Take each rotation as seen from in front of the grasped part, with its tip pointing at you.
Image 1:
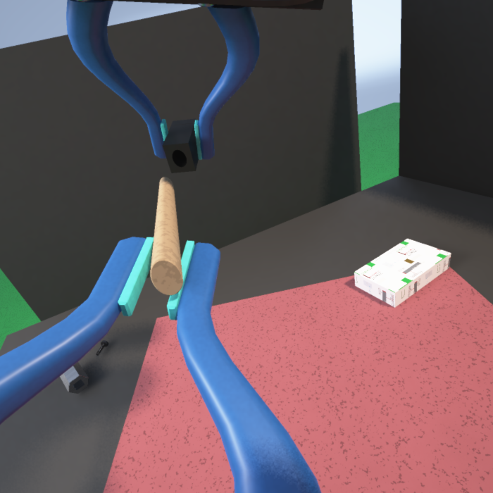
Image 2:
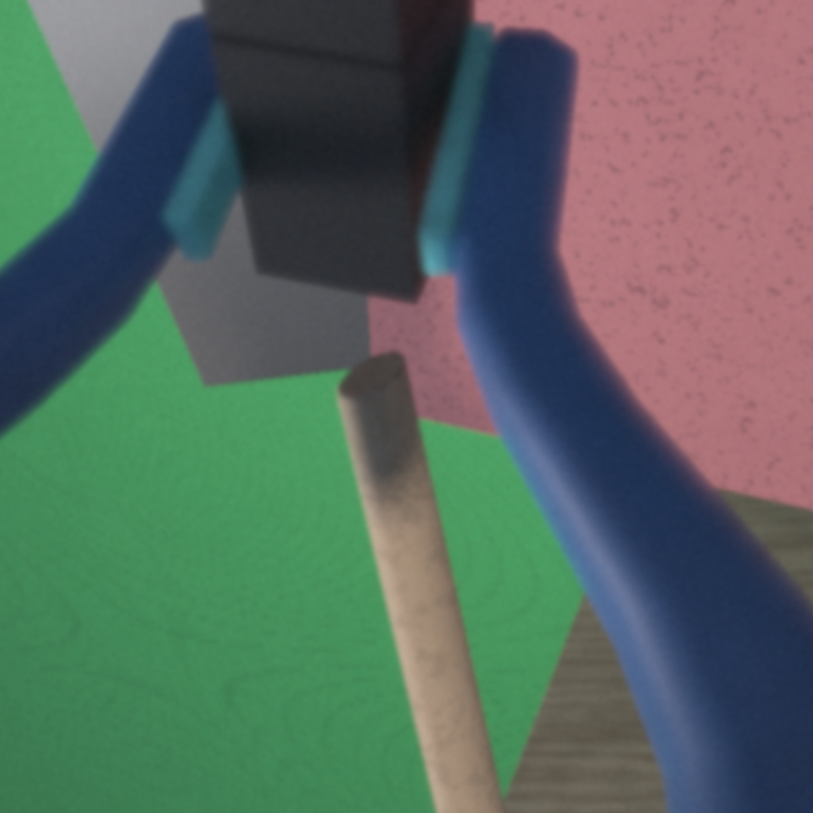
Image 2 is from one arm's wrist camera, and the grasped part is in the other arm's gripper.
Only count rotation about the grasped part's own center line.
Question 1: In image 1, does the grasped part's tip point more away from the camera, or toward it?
Away

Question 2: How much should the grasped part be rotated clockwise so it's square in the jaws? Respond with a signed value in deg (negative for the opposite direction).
-20

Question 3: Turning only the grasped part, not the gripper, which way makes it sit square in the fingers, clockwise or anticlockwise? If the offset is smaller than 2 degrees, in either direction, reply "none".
Anticlockwise
